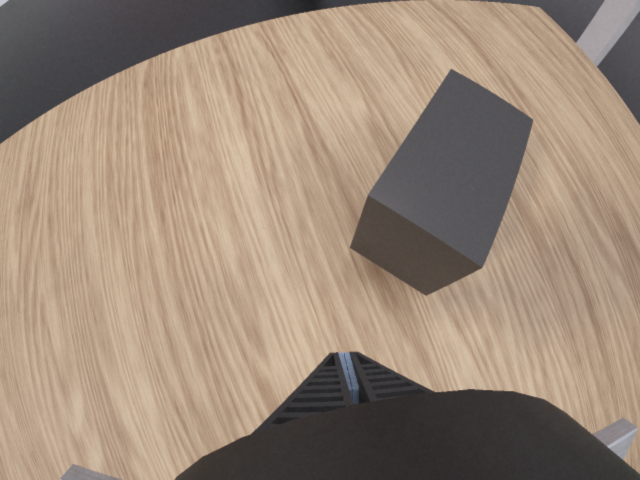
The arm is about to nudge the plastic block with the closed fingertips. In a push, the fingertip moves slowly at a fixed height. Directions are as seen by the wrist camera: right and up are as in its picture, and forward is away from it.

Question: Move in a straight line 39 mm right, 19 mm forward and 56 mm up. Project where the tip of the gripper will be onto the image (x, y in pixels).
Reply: (434, 213)

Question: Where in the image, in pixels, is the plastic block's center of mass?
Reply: (443, 183)

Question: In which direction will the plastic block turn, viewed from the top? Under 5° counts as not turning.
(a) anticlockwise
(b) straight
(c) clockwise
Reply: b

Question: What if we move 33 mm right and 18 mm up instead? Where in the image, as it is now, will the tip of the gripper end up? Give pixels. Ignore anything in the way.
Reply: (434, 315)

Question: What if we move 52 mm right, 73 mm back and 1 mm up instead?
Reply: (611, 451)

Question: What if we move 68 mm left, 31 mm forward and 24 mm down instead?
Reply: (199, 381)

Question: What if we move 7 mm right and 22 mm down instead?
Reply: (361, 417)
